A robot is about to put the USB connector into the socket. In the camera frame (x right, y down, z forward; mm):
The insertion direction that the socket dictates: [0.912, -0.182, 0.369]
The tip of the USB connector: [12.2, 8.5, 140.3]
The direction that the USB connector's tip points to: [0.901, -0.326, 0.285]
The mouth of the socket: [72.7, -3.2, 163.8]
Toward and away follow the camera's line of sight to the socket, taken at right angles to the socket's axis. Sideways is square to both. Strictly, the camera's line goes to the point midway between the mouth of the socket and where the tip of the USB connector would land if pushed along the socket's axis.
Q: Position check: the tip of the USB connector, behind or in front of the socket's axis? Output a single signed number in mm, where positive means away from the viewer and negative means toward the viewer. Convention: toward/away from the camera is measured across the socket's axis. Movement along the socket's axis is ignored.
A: 0.8
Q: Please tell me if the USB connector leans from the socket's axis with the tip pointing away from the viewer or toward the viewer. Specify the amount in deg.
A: Toward, 5.6 degrees
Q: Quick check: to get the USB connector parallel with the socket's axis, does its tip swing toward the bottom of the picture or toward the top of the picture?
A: Down
